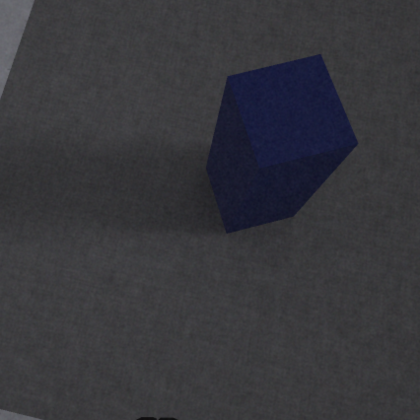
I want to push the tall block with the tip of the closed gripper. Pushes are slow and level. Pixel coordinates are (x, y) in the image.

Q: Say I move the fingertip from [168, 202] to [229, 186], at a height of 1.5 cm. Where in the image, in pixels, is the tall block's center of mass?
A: [266, 158]

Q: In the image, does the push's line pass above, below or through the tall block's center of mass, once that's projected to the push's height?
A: Through it

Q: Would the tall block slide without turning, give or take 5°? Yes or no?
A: Yes
